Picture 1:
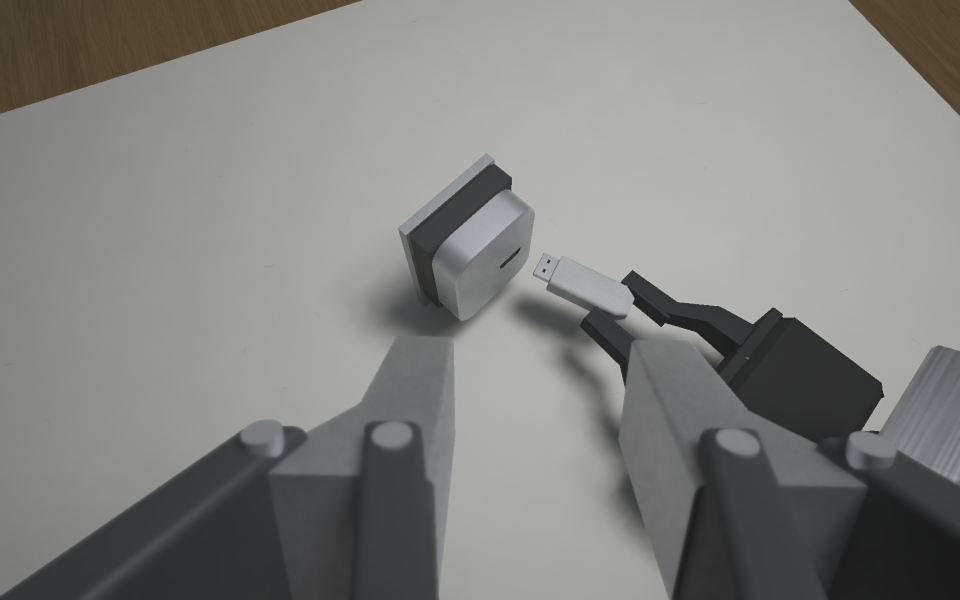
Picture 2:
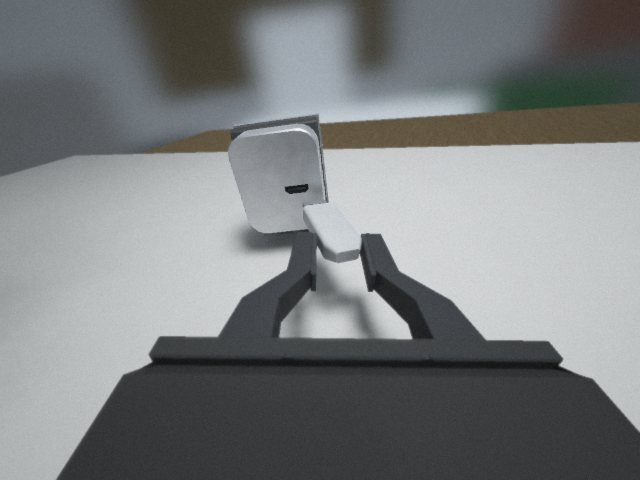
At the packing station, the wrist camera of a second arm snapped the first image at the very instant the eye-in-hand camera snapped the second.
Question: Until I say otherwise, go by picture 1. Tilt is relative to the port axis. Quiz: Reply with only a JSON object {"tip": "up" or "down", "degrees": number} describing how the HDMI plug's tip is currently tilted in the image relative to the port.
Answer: {"tip": "down", "degrees": 15}
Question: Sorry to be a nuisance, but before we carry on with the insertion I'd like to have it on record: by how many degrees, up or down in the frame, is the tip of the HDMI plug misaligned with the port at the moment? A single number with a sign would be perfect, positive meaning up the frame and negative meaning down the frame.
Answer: -15°
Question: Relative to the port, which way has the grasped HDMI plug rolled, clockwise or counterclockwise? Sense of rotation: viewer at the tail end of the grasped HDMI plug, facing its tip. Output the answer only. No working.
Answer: Clockwise
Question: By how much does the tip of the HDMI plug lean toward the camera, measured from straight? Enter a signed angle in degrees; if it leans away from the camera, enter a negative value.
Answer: 11°
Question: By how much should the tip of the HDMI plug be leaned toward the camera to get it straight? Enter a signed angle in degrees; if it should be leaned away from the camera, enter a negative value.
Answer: -11°
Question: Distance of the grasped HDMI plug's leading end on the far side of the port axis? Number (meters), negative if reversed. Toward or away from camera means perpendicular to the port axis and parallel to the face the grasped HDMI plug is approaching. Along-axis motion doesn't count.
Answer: 0.0098
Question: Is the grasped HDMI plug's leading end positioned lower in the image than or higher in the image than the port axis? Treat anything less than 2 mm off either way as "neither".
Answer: Higher
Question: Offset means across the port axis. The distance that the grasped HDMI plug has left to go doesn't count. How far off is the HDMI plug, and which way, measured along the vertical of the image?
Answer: 6.7 mm toward the top
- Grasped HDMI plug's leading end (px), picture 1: [537, 264]
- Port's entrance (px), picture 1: [510, 258]
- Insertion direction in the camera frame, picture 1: [-0.71, -0.64, 0.28]
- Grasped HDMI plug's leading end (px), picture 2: [313, 204]
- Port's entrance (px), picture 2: [296, 189]
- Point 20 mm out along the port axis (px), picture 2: [294, 203]
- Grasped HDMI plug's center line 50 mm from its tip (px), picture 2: [347, 254]
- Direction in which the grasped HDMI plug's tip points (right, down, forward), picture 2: [-0.32, -0.56, 0.77]
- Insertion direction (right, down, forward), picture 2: [0.00, -0.55, 0.84]
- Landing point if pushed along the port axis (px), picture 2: [314, 197]
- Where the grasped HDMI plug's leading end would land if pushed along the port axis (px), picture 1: [522, 252]
